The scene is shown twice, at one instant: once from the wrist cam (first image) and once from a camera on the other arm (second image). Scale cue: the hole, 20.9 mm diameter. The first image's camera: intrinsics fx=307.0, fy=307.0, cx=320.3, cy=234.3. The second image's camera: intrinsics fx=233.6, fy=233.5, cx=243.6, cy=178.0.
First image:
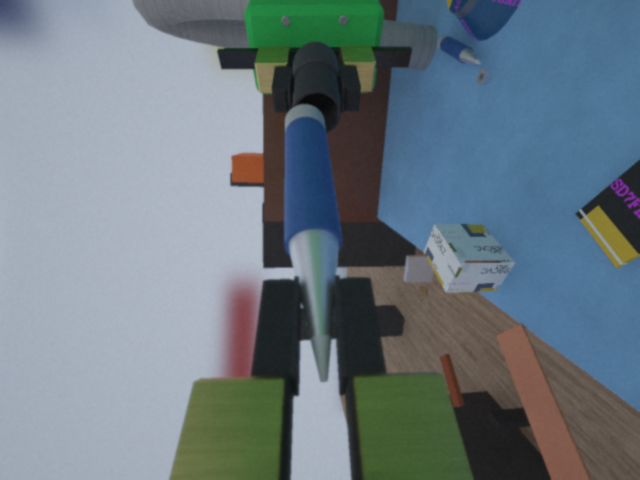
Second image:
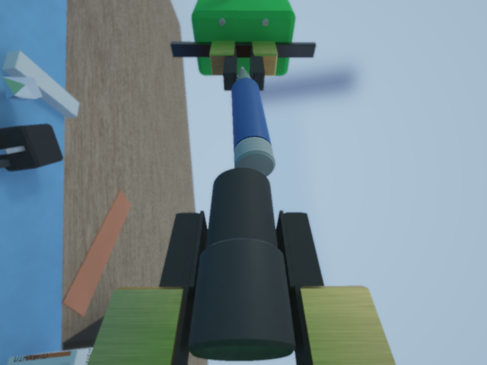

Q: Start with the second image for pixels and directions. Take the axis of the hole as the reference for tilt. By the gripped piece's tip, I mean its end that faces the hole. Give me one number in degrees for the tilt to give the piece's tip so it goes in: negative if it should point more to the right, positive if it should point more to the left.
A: +3°
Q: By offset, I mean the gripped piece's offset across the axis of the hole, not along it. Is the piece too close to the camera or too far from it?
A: Too close
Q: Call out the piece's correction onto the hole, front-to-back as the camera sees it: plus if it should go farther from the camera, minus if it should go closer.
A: +1.6 mm
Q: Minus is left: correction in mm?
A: -5.9 mm
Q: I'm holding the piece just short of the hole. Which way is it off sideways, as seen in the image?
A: Right.
